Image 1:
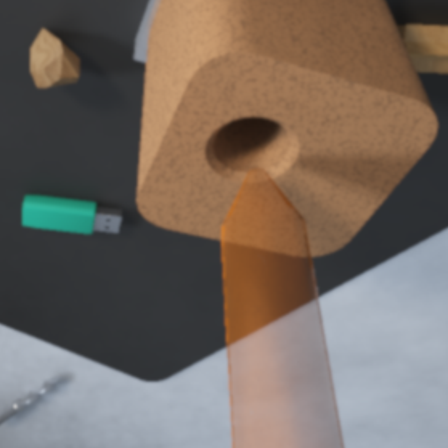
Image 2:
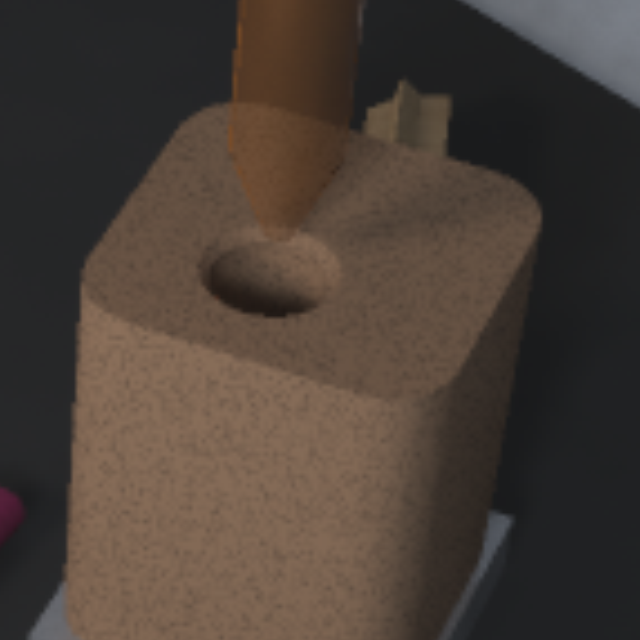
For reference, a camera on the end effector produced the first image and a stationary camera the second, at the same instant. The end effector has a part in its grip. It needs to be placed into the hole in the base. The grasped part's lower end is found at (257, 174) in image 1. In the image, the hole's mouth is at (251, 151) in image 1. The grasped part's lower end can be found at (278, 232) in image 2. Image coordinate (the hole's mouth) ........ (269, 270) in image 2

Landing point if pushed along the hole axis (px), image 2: (274, 268)
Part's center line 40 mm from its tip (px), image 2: (300, 14)

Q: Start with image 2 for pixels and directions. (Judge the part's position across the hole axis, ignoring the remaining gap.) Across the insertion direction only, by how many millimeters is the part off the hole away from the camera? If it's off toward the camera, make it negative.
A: +0.7 mm

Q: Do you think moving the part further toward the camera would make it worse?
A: No
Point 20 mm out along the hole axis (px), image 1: (259, 217)
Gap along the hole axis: 7.0 mm
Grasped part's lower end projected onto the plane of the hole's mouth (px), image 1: (254, 153)
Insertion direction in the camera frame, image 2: [-0.02, 0.65, 0.76]
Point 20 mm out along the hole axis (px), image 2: (280, 166)
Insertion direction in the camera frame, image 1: [-0.01, -0.67, 0.74]

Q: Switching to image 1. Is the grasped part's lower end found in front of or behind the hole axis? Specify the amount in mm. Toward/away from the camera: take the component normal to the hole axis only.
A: Behind, 0.8 mm

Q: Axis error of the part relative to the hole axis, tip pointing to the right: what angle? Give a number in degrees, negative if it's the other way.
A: 0

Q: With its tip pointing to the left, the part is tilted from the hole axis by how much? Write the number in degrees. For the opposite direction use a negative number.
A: 0
